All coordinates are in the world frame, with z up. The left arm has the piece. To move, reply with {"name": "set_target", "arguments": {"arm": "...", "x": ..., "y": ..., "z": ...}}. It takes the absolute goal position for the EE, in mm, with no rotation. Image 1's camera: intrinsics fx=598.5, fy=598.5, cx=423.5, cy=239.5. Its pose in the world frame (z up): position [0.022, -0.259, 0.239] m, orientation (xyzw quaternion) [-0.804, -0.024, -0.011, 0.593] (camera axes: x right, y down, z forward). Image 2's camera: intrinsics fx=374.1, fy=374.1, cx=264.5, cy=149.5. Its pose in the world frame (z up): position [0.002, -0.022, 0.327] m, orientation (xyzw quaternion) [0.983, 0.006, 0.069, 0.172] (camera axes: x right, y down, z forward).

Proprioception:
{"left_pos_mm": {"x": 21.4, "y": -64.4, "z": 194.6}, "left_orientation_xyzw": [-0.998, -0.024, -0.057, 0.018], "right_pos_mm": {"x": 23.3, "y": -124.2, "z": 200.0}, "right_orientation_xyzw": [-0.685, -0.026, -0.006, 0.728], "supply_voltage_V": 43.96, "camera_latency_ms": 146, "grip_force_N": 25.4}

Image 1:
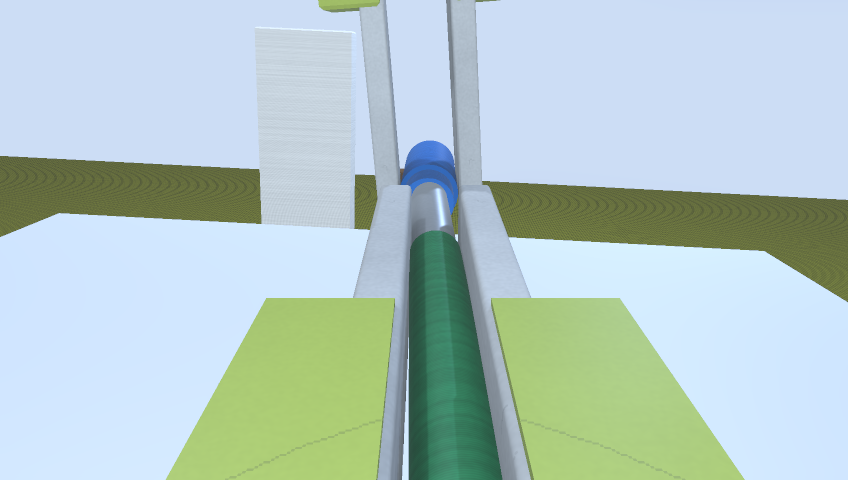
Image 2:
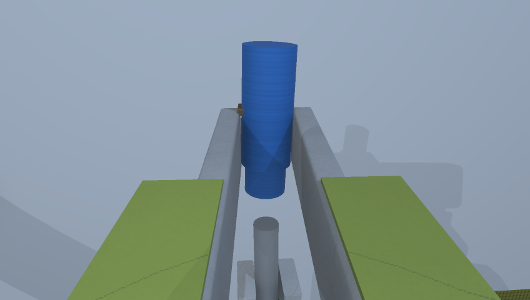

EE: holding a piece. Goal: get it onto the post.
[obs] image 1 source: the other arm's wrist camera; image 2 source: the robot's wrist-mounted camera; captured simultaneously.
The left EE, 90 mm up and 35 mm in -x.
{"name": "set_target", "arguments": {"arm": "left", "x": -13.6, "y": -64.4, "z": 284.6}}

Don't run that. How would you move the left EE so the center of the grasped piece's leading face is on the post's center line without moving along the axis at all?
{"name": "set_target", "arguments": {"arm": "left", "x": 21.1, "y": -64.7, "z": 199.7}}
